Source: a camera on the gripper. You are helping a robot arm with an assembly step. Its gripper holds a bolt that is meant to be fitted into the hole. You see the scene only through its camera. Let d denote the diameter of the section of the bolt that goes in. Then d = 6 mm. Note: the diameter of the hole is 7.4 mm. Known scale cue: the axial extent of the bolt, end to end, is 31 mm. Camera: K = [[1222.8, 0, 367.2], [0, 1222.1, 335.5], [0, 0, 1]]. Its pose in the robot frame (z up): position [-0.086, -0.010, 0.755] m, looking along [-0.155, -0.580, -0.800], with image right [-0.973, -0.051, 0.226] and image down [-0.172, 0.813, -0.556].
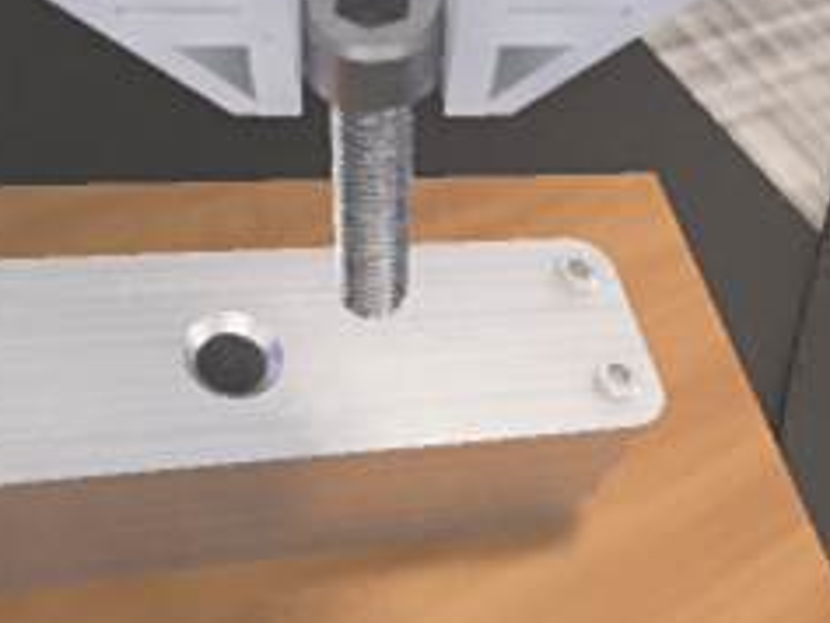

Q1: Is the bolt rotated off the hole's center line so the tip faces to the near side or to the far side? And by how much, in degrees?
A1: far side, 4°
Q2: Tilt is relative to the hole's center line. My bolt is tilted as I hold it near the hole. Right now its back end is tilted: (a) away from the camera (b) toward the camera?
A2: b
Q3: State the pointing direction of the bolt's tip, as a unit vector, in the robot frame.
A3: [-0.23, -0.04, -0.97]
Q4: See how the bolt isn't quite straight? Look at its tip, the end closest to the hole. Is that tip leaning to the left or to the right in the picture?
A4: Right
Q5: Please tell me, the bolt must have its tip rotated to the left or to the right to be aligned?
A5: To the left.
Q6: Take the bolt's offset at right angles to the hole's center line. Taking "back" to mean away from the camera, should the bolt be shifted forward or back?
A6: back
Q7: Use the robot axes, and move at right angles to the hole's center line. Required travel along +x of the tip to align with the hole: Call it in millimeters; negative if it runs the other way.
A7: 9
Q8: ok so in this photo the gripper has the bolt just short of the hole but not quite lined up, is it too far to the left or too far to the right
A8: too far to the right
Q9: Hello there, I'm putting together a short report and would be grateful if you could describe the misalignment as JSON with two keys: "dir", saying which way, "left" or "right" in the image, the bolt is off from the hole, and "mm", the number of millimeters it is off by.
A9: {"dir": "right", "mm": 10}
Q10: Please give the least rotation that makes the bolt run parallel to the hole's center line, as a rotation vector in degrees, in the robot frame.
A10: [2, -13, 0]
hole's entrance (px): (233, 355)
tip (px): (372, 291)
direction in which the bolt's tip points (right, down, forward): [0.00, 0.55, 0.84]
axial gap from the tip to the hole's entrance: 22 mm
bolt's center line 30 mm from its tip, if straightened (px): (479, 17)
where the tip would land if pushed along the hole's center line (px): (321, 422)
